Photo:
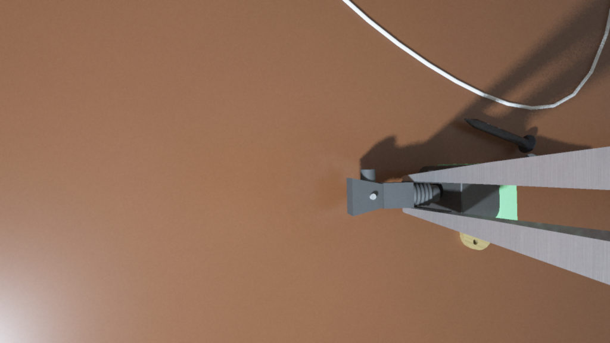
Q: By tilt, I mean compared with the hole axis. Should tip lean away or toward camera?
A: away

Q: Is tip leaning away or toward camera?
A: toward

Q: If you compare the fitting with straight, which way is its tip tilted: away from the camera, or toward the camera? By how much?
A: Toward the camera, 12 degrees

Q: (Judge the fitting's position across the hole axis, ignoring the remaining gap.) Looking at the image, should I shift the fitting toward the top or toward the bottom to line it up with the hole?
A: Shift it toward the top of the image.

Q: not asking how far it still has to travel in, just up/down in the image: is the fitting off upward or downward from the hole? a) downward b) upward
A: a
